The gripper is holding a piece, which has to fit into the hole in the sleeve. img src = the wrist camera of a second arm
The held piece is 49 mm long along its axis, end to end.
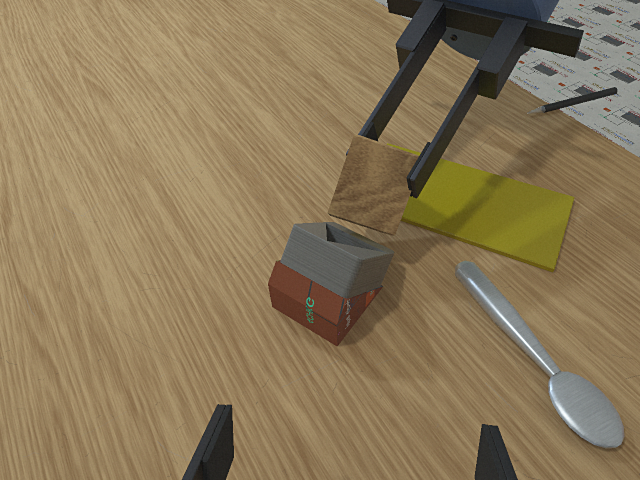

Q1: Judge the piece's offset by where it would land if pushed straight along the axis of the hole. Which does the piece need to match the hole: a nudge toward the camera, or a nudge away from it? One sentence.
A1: It needs a nudge toward the camera.
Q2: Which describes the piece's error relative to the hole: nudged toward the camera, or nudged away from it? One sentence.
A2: It's nudged away from the camera.
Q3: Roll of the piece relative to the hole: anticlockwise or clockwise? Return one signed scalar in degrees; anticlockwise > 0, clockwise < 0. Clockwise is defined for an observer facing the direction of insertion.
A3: -29
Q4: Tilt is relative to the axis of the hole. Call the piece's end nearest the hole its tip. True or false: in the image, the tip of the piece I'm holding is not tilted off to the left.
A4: True
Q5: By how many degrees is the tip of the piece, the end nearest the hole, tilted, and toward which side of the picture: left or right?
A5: 2° to the right
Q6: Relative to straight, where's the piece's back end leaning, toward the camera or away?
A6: It's leaning away from the camera.
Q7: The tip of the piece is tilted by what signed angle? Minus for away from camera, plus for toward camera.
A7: +3°
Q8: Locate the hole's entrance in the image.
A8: (346, 238)
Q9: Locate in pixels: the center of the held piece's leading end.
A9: (358, 222)
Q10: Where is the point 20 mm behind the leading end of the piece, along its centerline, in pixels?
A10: (369, 191)
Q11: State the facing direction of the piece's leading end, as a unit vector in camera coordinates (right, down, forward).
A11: [-0.32, 0.93, 0.19]
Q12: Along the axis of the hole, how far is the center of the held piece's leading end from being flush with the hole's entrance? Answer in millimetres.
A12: 8.2 mm
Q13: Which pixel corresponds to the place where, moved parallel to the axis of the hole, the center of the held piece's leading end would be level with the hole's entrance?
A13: (353, 234)
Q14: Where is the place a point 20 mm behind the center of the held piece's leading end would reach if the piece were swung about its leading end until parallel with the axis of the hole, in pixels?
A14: (370, 191)
